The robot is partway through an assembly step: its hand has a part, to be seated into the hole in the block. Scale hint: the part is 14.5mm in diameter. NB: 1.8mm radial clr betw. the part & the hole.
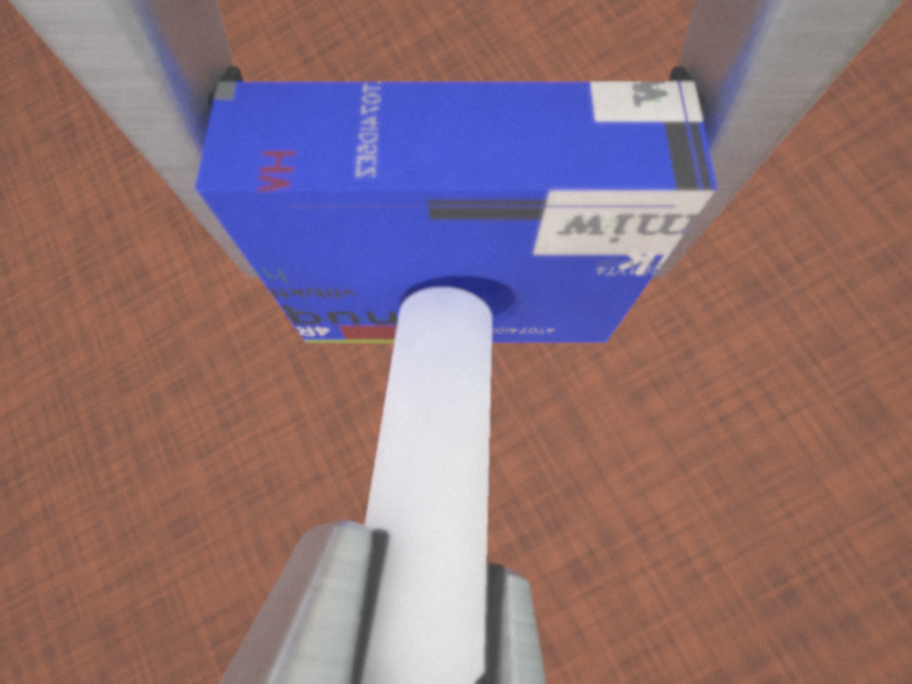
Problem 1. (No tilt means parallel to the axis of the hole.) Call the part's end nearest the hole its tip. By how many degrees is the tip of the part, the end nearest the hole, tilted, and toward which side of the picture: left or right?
4° to the right
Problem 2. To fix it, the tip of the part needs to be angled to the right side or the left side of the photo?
It needs to be angled to the left side.
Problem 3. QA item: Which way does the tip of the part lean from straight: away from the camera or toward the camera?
The tip leans 16° away from the camera.
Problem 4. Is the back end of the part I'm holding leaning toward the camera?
Yes.
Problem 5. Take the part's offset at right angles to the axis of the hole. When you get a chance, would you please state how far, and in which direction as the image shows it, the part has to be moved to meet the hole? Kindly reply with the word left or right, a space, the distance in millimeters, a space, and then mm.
right 2.2 mm
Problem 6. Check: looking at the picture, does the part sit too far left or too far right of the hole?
Too far left
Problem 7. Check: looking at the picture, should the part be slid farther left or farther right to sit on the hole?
Farther right
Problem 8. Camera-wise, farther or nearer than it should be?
Nearer
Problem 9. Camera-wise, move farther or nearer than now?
Farther
